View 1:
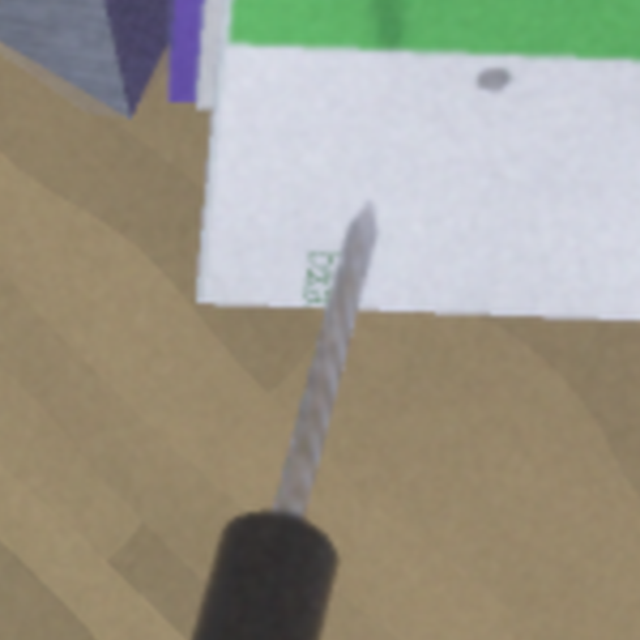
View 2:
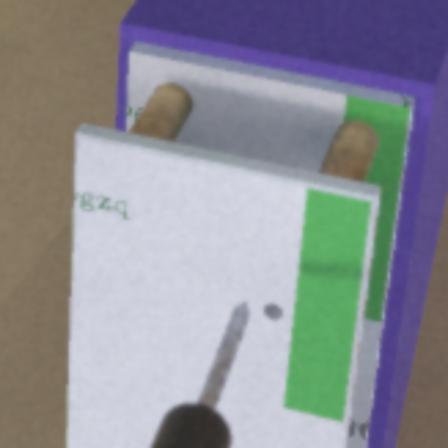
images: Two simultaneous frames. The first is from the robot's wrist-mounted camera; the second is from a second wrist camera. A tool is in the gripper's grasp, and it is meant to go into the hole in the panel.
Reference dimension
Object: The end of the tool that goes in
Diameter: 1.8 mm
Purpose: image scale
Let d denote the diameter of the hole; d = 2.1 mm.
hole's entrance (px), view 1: [494, 80]
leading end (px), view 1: [370, 201]
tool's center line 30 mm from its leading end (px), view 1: [273, 570]
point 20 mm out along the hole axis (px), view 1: [518, 326]
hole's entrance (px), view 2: [272, 312]
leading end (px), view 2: [245, 302]
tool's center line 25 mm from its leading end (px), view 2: [202, 416]
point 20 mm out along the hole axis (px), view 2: [223, 429]
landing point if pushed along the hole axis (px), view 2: [269, 249]
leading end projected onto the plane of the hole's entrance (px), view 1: [363, 87]
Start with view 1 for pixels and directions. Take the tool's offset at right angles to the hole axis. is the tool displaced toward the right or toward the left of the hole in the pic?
toward the left
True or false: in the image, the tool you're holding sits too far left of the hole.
True
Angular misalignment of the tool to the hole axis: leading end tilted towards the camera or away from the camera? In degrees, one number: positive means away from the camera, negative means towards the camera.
7
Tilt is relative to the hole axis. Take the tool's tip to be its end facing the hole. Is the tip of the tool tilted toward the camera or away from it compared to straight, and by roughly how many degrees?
Away from the camera, 7°
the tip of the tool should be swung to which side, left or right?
left
